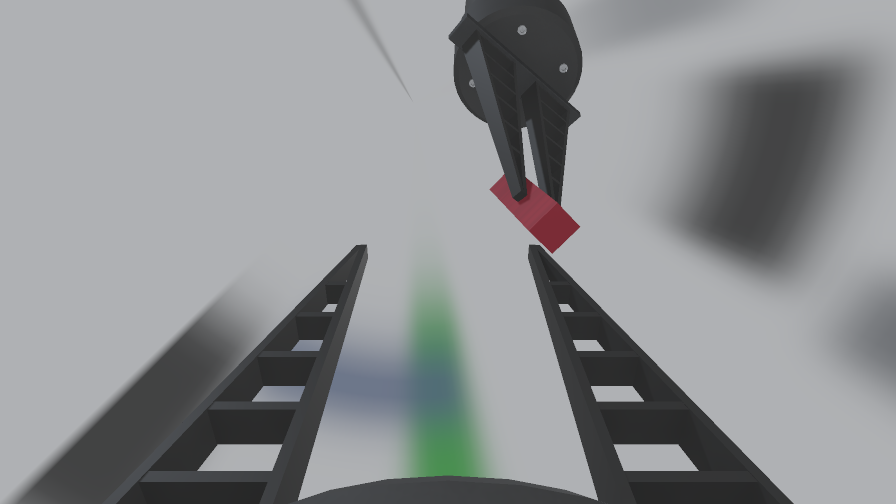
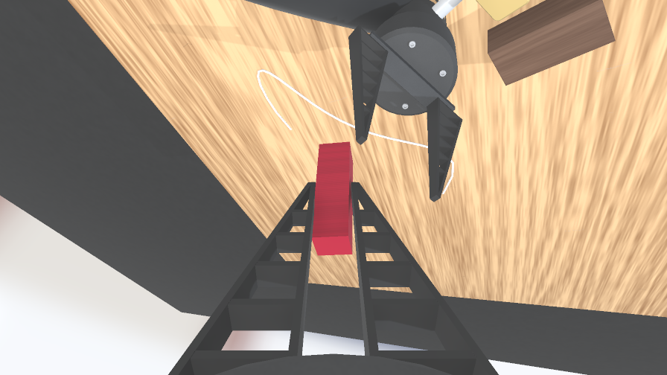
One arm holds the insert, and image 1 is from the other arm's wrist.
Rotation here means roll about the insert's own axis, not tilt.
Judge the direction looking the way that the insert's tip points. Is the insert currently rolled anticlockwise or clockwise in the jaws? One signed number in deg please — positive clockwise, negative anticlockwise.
-8

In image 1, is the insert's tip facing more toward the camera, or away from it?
Toward

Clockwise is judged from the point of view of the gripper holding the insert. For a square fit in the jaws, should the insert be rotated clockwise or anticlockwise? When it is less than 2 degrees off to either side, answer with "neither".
Clockwise

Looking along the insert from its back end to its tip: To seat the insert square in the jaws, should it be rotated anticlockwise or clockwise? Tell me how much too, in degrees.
Clockwise, 8 degrees

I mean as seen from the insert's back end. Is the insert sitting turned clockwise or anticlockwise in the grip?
Anticlockwise
